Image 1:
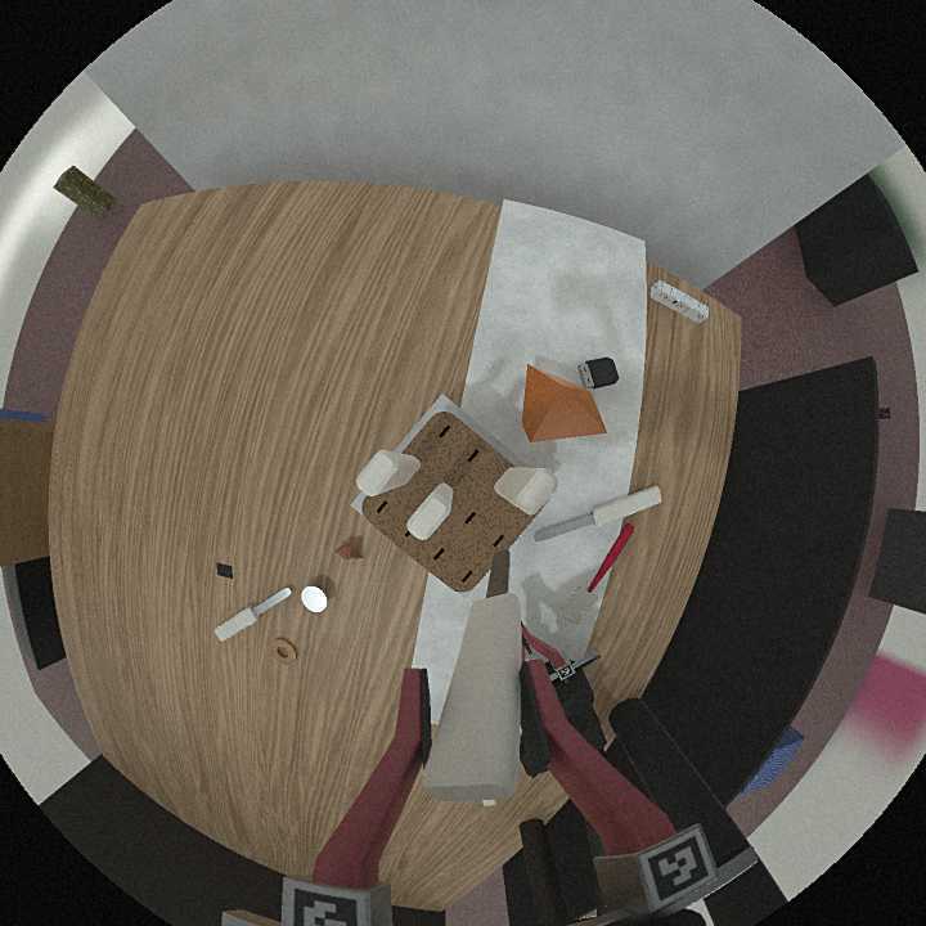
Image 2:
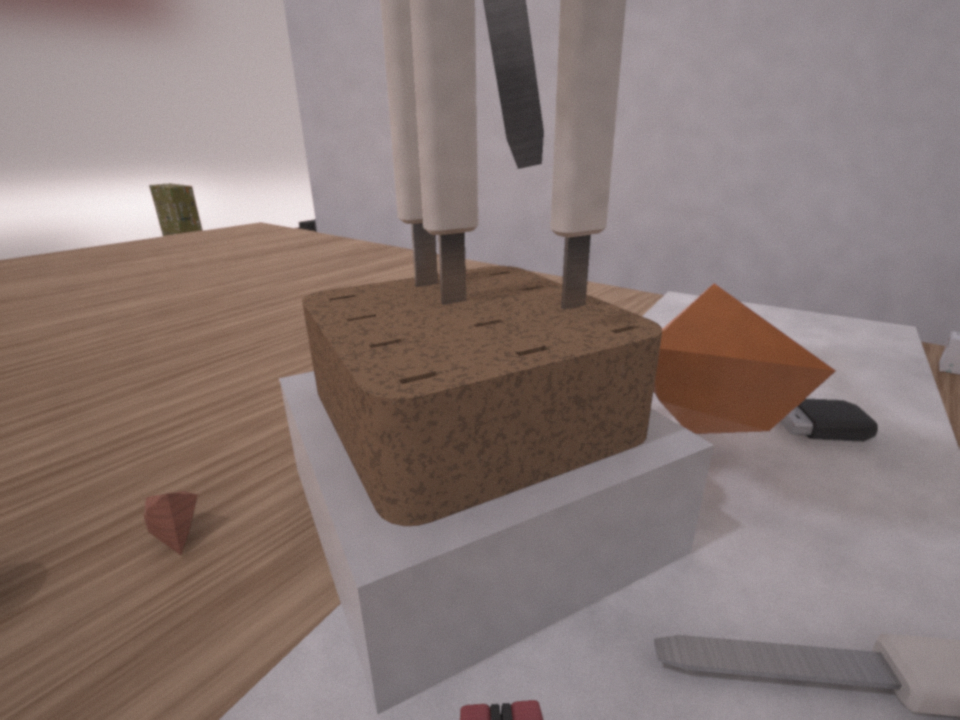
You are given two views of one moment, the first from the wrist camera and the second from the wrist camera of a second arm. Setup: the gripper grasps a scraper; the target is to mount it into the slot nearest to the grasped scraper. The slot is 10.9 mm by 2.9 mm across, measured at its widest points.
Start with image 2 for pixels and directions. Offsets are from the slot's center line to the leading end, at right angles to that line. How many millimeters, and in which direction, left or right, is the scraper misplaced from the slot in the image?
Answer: 2 mm, left
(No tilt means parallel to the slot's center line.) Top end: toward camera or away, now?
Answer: toward
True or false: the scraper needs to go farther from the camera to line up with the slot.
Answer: False
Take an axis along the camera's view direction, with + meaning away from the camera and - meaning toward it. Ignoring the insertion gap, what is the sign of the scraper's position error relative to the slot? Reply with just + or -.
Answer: +
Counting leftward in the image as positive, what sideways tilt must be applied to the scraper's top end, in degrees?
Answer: -10.7°
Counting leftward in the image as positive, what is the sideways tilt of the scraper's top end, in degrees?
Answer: 10.7°
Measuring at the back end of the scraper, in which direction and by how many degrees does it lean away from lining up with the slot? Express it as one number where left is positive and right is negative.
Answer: +10.7°
